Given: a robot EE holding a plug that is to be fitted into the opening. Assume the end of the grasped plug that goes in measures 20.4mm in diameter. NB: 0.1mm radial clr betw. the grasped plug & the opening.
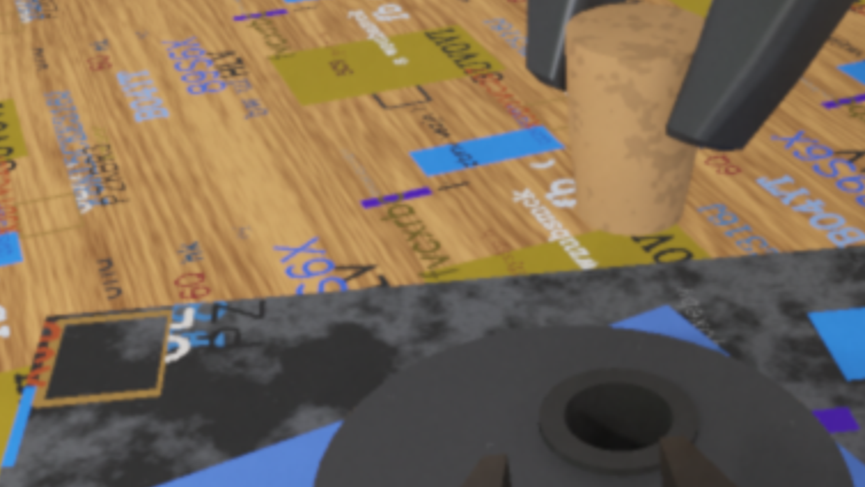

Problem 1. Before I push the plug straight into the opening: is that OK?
Yes. It's lined up and straight, so guide it straight in.
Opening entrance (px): [618, 415]
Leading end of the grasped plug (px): [630, 208]
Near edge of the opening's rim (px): [616, 451]
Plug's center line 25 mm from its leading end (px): [639, 51]
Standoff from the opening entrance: 43 mm
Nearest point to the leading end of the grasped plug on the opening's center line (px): [630, 208]
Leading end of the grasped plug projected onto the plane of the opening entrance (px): [618, 415]
